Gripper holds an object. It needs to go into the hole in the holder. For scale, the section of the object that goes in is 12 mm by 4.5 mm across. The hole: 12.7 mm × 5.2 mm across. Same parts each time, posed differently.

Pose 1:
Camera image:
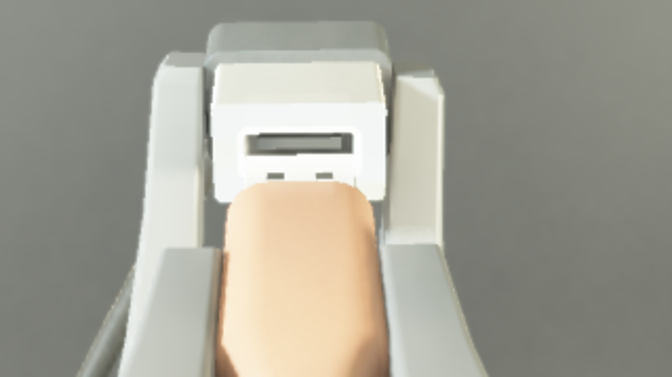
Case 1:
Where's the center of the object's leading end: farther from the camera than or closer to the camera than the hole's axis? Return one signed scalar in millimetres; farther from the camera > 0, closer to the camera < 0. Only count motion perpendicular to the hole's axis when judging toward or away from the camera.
0
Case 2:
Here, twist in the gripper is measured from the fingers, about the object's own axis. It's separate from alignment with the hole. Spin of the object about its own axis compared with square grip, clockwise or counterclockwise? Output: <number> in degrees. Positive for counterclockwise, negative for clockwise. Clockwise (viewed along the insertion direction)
0
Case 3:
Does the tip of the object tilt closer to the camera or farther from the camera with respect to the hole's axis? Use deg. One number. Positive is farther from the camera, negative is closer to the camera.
0
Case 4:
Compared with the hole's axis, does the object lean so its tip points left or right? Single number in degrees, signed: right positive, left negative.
0
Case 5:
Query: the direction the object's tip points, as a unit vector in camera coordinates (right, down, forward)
[-0.02, -0.45, 0.89]

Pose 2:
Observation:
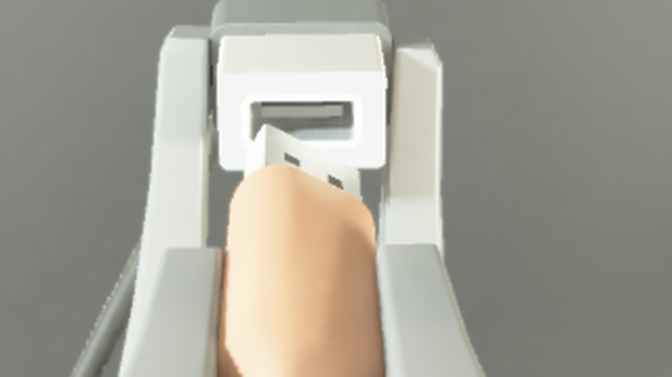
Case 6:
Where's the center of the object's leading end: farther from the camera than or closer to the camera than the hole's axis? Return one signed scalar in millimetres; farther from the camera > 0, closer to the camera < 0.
0
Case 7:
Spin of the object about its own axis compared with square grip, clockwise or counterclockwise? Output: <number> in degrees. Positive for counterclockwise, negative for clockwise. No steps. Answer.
-30
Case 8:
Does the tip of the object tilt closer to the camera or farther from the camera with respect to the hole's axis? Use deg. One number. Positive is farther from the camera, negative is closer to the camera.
-3
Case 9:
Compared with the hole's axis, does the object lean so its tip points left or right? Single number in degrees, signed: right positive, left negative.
+1
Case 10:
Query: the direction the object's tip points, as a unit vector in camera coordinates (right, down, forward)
[-0.01, -0.51, 0.86]

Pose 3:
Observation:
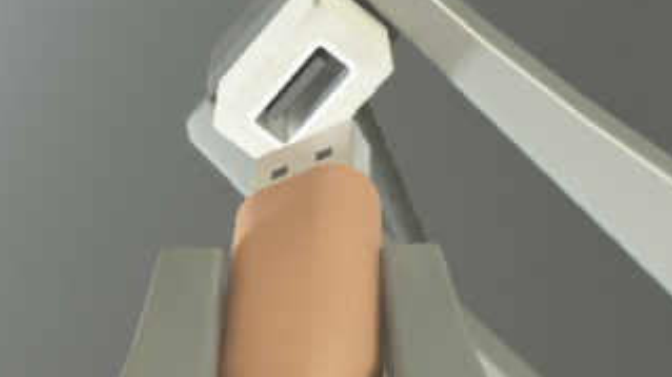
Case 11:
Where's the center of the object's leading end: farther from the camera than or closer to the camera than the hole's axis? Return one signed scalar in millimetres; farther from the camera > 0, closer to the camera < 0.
+1
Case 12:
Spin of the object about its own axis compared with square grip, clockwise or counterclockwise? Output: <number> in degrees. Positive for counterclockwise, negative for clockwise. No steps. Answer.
+26
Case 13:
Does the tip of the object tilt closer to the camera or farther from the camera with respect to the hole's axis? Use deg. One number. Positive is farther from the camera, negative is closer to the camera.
-7
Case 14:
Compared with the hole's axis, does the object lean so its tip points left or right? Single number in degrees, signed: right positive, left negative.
+2
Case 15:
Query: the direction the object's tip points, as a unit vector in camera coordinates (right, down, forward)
[0.02, -0.55, 0.83]

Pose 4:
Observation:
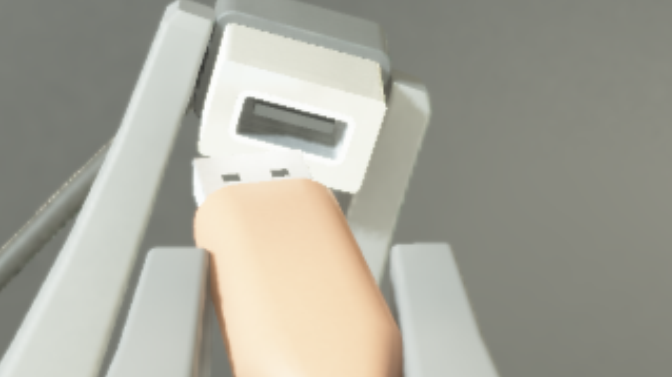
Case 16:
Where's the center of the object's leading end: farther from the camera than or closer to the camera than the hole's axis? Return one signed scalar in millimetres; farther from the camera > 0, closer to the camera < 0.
+1
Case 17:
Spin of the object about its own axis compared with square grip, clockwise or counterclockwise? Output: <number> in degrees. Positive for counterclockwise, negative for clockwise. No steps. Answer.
0
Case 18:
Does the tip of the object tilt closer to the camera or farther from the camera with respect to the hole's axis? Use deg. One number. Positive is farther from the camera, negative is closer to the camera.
-1
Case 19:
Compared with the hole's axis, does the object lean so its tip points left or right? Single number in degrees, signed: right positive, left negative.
-11
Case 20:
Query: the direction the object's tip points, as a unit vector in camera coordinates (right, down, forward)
[-0.21, -0.46, 0.86]

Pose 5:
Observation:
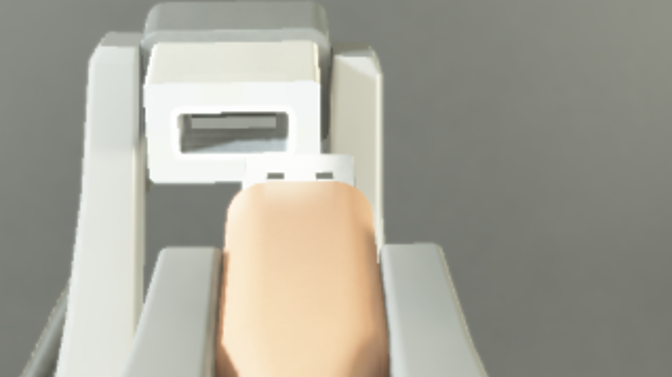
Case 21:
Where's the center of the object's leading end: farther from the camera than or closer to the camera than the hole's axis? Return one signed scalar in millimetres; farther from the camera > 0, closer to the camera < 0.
+2
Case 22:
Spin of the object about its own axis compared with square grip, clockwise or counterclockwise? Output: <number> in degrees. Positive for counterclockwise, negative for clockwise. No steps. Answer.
0
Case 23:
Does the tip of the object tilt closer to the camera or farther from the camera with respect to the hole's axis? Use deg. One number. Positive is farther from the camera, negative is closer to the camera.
0
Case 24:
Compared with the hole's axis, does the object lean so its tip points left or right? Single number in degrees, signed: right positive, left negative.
0
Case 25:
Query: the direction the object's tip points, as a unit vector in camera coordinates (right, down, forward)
[-0.02, -0.45, 0.89]

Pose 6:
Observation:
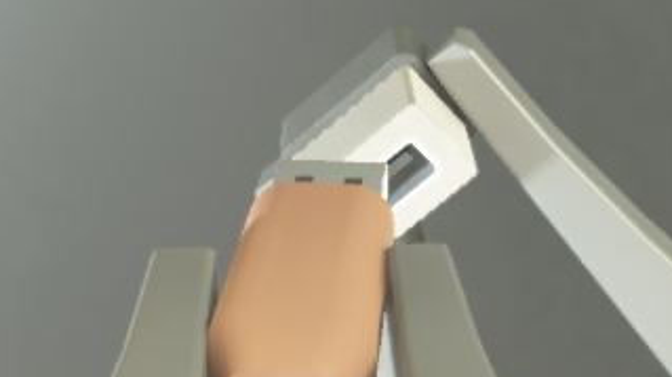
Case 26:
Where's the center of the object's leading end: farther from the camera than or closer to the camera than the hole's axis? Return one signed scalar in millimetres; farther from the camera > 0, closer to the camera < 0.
-7
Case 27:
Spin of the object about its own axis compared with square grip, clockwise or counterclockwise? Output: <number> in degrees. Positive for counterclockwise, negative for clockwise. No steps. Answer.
0
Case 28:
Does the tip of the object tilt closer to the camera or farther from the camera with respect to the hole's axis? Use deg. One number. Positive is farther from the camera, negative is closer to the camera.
+3
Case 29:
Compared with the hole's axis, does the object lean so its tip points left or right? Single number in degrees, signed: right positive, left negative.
+7
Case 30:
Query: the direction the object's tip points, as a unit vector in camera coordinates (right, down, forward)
[0.10, -0.42, 0.90]

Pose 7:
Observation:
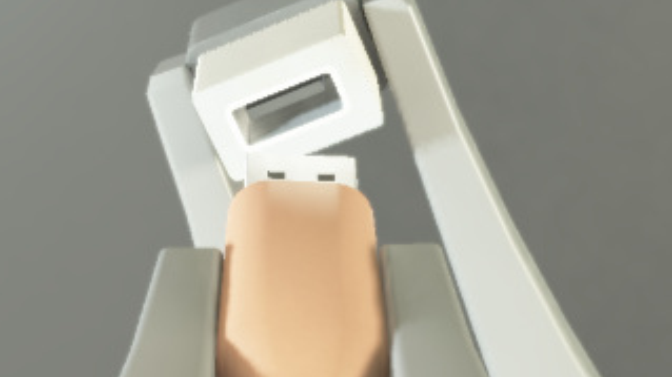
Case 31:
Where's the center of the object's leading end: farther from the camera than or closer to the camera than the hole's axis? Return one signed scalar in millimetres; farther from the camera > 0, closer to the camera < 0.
+3
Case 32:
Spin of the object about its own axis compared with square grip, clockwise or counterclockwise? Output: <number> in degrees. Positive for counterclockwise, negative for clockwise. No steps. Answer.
-4
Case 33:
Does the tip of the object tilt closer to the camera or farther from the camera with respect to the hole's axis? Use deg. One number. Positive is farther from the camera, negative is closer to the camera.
0
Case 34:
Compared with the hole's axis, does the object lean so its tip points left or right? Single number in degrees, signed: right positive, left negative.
0
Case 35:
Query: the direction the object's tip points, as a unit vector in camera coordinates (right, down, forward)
[-0.02, -0.45, 0.89]

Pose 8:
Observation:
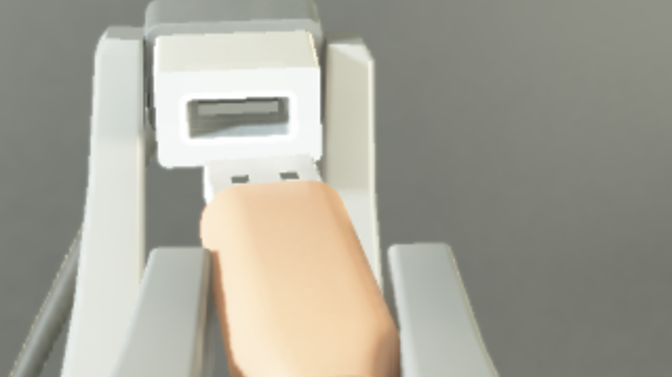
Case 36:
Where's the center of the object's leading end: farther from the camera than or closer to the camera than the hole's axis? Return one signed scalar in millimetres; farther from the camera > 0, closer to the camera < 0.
+1
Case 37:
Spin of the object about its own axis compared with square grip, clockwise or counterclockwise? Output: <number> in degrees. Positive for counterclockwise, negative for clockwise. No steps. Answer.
0
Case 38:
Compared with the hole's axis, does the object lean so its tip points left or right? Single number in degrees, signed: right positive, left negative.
-5
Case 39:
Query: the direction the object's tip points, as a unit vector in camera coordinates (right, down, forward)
[-0.17, -0.44, 0.88]
